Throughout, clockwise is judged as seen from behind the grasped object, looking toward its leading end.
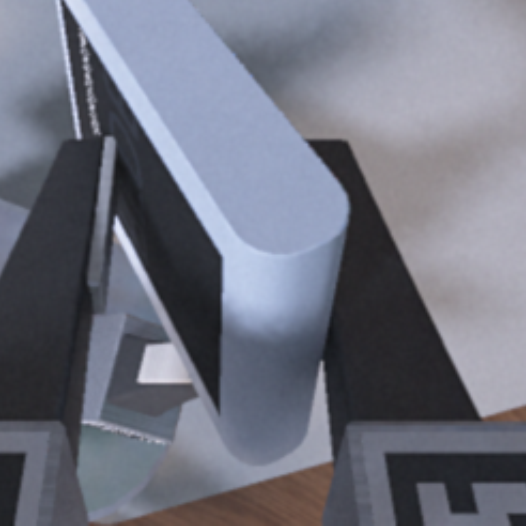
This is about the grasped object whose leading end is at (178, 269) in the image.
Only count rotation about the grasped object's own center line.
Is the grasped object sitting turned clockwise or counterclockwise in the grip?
Counterclockwise
